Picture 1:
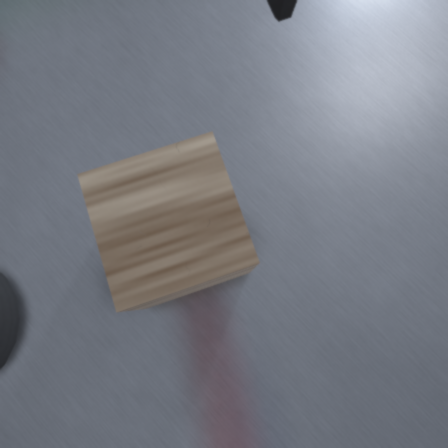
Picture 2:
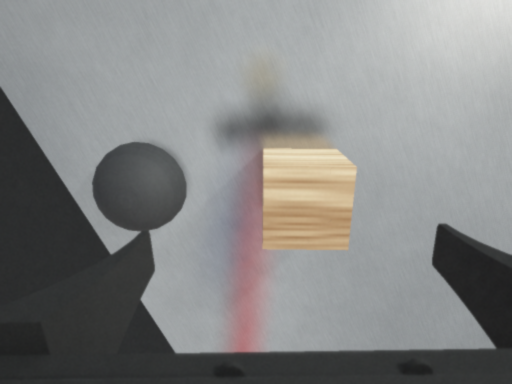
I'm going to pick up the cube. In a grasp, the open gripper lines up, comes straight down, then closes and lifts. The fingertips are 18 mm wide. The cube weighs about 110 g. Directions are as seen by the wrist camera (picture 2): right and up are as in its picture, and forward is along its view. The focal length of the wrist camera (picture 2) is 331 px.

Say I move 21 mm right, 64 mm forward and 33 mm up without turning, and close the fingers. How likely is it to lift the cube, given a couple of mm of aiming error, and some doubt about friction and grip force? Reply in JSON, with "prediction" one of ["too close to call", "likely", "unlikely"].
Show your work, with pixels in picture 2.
Open fingertips: (222, 174) and (410, 169)
Their height above the table: 65 mm
Way in: clear.
Between the pads: nothing. They close 9 mm short of it.
Answer: {"prediction": "unlikely"}
